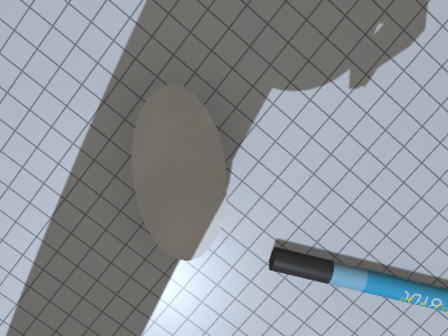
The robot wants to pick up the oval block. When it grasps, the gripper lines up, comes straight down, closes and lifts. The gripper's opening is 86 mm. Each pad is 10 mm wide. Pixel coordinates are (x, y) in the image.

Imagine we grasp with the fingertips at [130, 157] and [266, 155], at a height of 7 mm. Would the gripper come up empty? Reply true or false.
false
